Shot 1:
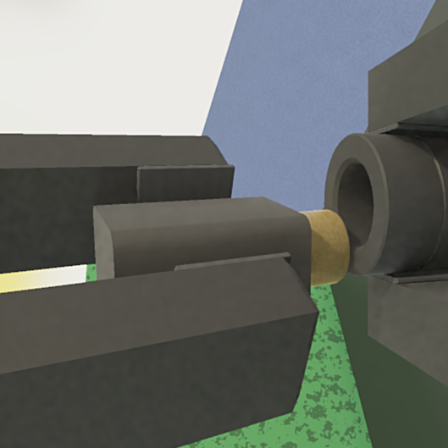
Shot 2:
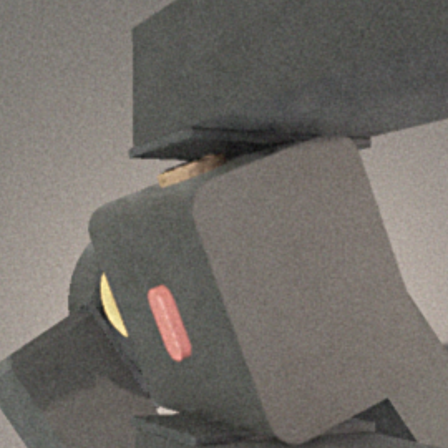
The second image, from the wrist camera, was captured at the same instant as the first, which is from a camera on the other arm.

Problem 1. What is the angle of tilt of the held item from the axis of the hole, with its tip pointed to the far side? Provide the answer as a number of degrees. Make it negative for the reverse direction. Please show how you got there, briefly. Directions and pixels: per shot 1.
If it were straight, the held item would be seen about 66° from end-on
It's seen about 63° from end-on
Its rear end leans 66 - 63 = 3° to the near side, so its tip points to the far side
Answer: 3
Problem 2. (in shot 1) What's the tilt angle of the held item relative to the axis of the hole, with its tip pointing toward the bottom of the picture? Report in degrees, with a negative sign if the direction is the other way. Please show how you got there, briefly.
Tip at (332, 246)
30 mm back along its center line: (168, 265)
If it were straight, that would be at (165, 257)
The difference has a component of 7.8 px toward the bottom of the picture
At about 6.09 px/mm, that's 7.8 / 6.09 = 1.3 mm
Its rear end leans asin(1.3 / 30) = 2° that way, so its tip points toward the top of the picture
Answer: -2
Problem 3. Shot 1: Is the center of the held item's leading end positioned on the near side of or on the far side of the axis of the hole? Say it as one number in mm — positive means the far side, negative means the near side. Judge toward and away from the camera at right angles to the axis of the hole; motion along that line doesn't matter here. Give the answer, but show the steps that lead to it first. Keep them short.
Shot 1: tip at (332, 246), hole at (351, 204)
Shot 2: tip at (154, 287), hole at (221, 292)
Let g be the gap along the axis, d the offset away from shot 1's camera, and s the offset downward in shot 1
s ≈ 7.7 mm
In shot 1 it looks 3.9 mm out along the axis: 0.9 g + 0.43 d - 0.02 s = 3.9
In shot 2 it looks -2.0 mm across the axis (down is positive): -0.9 d + 0.45 s = -2.0
Solving: g = 1.6 mm, d = 6.1 mm
Answer: 6.1
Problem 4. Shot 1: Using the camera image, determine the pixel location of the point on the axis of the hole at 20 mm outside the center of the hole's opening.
(243, 207)
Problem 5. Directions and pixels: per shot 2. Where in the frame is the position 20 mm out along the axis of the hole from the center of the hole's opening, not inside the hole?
(297, 278)
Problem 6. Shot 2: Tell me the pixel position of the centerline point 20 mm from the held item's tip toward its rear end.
(224, 286)
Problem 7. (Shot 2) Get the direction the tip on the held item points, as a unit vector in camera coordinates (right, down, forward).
[-0.41, 0.02, 0.91]
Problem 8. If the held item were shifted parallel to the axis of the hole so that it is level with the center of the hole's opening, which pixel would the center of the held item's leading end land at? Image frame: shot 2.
(150, 288)
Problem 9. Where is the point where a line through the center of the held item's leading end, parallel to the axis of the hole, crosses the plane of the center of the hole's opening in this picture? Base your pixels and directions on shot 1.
(339, 245)
